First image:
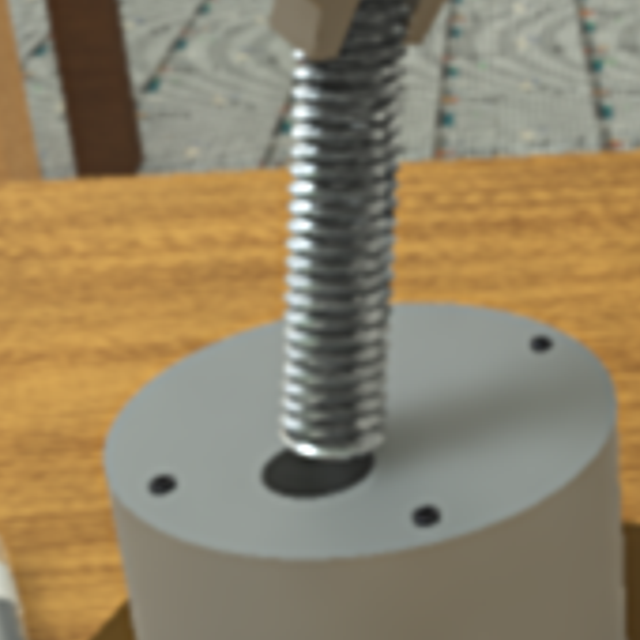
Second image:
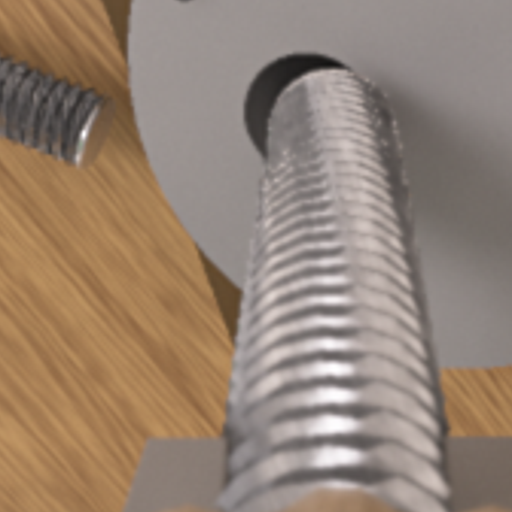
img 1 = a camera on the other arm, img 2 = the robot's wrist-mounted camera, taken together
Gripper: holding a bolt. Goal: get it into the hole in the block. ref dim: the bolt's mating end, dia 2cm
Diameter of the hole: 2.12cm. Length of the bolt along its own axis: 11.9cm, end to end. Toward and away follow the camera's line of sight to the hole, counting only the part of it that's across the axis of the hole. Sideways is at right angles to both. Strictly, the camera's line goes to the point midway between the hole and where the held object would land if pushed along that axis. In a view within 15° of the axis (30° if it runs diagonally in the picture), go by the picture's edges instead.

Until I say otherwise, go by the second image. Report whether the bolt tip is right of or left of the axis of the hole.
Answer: right
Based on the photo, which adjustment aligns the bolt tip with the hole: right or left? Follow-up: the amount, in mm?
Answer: left, 4 mm
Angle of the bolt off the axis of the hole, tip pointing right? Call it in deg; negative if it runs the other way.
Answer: -9
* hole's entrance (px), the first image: [318, 467]
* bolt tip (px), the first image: [332, 438]
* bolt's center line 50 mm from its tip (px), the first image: [344, 186]
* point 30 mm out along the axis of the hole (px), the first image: [300, 326]
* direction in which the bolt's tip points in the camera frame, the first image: [-0.11, 0.95, 0.29]
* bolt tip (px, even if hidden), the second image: [332, 126]
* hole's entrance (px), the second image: [308, 116]
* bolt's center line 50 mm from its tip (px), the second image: [334, 298]
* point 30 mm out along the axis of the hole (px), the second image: [268, 187]
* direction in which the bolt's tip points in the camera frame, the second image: [0.01, -0.40, 0.92]
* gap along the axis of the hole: 4 mm
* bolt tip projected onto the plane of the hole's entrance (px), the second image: [336, 118]
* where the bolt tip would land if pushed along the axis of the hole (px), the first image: [334, 456]
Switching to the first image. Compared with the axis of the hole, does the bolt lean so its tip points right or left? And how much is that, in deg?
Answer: left, 9 degrees
